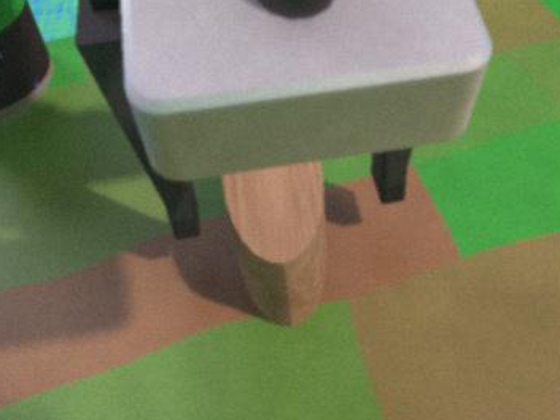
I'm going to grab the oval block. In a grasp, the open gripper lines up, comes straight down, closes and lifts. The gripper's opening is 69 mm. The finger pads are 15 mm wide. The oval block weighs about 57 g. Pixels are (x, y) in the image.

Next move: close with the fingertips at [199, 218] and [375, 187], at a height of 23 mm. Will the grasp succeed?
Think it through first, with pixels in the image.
Way in: clear.
The fingers overlap it by 19 mm from their tips.
Width at the pads: 35 mm
Once gripped, the pads press on it head-on.
Weight: about 57 g
Center of mass: [276, 207], 1 mm horizontally from the middle of where it's gripped
The pads can hold that.
Answer: Yes
